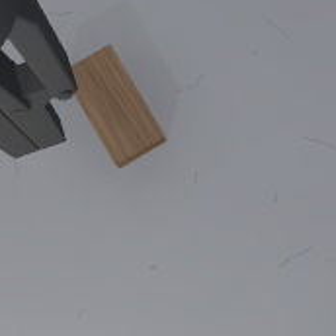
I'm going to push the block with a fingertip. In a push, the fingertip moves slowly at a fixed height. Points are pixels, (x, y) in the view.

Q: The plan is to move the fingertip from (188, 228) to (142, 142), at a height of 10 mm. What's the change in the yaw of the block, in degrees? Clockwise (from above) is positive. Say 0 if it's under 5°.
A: 0
